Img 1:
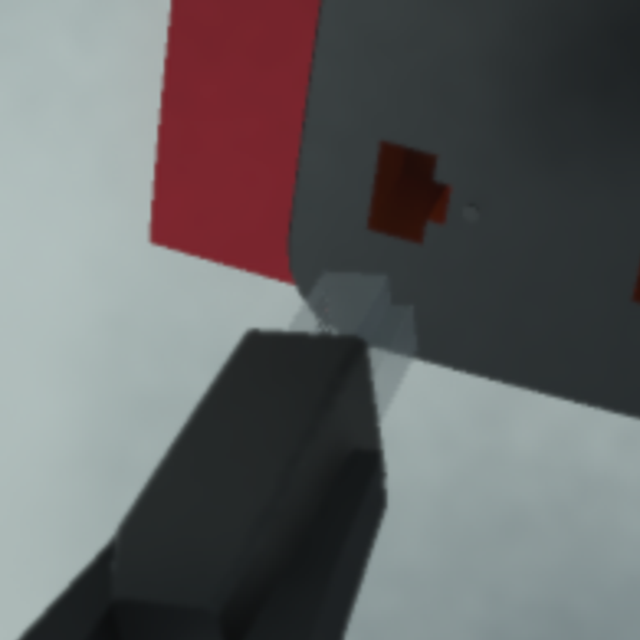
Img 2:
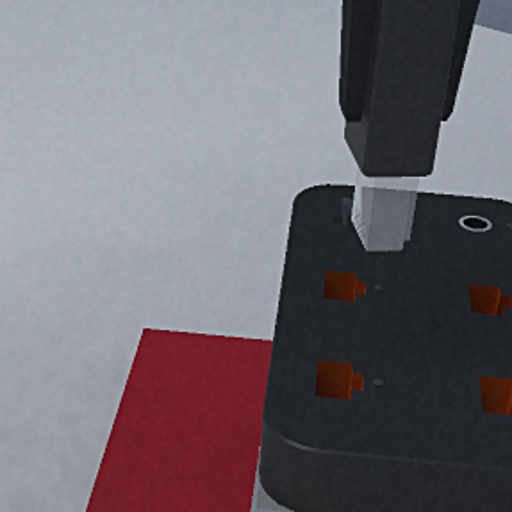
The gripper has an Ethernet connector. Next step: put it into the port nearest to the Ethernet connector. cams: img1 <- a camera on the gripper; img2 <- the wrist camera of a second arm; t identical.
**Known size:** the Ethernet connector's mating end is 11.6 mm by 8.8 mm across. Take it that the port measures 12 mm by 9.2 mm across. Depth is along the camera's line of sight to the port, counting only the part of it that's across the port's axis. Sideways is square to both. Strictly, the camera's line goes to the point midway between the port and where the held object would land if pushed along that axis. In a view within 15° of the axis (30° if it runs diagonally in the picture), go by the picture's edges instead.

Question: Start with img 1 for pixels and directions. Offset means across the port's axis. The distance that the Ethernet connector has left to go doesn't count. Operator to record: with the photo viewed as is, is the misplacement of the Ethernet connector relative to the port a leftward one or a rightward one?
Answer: Rightward

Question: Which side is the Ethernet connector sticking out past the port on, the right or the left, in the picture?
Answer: right

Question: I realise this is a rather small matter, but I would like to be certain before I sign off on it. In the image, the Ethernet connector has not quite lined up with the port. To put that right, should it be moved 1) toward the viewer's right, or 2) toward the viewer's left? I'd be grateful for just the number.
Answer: 2

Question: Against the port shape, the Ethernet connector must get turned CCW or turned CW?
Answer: CW

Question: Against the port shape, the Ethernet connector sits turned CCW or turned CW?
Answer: CCW

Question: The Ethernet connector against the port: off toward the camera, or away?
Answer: toward the camera
